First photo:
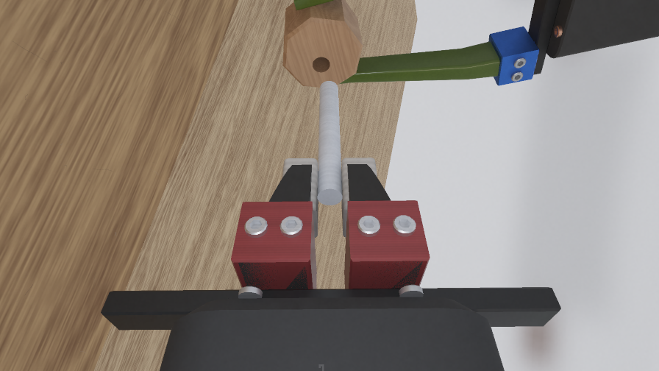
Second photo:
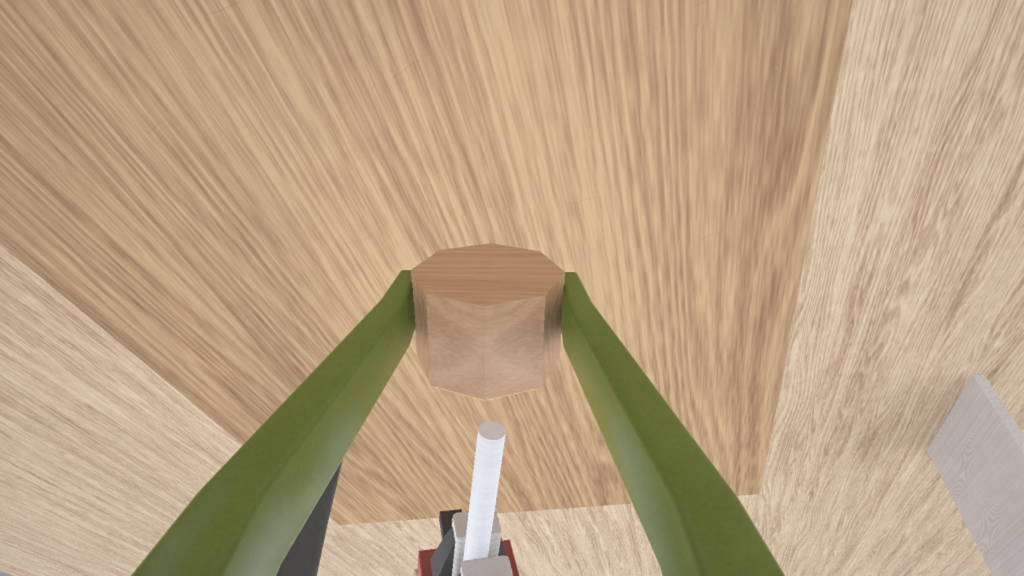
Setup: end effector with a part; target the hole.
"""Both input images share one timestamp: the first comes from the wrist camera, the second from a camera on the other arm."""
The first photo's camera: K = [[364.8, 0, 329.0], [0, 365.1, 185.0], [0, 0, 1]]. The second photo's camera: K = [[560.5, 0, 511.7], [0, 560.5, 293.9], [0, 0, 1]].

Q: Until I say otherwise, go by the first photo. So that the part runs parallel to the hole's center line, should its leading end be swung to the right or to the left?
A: Left
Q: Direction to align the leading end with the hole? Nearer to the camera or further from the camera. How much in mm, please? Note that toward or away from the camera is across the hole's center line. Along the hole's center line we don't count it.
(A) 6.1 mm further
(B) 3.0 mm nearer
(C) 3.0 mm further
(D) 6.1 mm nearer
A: C
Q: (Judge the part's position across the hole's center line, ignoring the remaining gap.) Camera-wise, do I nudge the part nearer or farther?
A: farther
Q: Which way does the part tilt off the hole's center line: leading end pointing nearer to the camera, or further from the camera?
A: Further
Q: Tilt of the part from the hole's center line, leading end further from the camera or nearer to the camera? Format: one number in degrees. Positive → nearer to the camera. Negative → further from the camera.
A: -6
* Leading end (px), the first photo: (328, 89)
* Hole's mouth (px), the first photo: (321, 64)
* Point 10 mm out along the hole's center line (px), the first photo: (322, 78)
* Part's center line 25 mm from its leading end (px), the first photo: (329, 126)
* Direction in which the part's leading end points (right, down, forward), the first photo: [-0.01, -0.73, 0.68]
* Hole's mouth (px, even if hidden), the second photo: (501, 358)
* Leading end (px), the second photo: (492, 430)
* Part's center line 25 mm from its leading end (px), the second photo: (483, 495)
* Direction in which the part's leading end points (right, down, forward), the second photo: [0.12, -0.88, -0.46]
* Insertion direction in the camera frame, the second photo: [0.01, -0.90, -0.44]
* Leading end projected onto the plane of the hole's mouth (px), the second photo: (491, 364)
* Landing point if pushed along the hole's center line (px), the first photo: (326, 58)
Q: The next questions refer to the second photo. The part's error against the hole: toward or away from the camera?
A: Toward
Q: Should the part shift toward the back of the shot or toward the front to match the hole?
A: Toward the back
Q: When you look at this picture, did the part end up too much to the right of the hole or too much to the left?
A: left
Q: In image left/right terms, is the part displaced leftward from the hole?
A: Yes
